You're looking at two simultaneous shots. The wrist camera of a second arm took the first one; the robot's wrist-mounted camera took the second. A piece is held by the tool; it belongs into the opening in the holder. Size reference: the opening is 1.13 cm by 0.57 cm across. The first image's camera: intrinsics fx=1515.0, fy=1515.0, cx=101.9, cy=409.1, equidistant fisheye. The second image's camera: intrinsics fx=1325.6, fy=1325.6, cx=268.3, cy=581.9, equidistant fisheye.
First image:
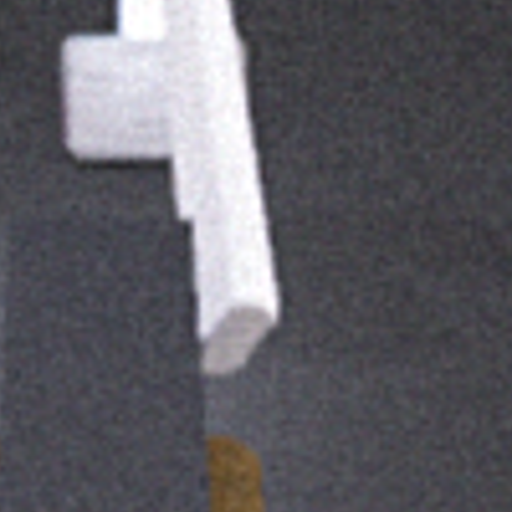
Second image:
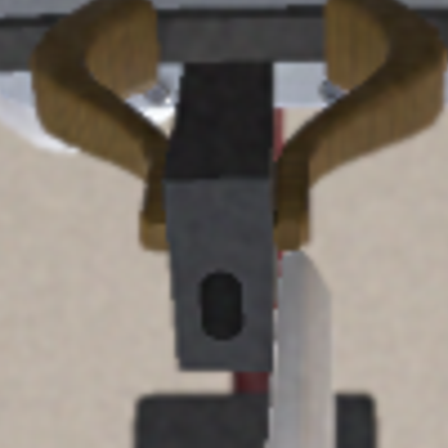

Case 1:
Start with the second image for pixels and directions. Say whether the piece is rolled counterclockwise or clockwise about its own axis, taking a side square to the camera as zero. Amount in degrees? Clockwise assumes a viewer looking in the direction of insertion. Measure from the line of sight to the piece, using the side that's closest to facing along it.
counterclockwise, 28°
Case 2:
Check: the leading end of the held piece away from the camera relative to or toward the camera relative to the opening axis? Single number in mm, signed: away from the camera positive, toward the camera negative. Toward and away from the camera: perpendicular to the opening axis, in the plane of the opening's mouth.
-5.9
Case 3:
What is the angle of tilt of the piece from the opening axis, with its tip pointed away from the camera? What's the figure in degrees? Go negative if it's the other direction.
4
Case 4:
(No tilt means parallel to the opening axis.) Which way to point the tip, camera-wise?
Toward the camera.
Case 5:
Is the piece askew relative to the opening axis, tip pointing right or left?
right
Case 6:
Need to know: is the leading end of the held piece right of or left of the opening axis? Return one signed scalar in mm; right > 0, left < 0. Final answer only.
11.1
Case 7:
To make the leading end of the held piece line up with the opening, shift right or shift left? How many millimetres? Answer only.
left, 11.1 mm
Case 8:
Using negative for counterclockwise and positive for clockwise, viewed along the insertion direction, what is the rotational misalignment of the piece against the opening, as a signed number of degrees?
-27°
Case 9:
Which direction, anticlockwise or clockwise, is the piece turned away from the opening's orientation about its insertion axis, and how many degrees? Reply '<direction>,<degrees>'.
anticlockwise,27
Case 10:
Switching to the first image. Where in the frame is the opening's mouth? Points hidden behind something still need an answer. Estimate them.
[100, 314]
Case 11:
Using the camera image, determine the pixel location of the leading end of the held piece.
[235, 340]
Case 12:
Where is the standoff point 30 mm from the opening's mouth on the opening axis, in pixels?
[100, 83]
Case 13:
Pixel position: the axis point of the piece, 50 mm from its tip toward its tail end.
[194, 22]
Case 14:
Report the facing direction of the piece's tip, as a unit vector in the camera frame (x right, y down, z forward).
[0.02, 0.73, -0.68]
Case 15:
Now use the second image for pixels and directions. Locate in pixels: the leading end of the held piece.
[306, 280]
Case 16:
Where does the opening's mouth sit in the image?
[221, 306]
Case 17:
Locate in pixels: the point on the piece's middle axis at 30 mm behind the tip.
[302, 407]
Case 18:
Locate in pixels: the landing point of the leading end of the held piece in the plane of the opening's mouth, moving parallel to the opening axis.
[306, 272]
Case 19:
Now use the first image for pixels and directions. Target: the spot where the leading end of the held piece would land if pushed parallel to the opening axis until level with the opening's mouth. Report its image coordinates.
[236, 358]
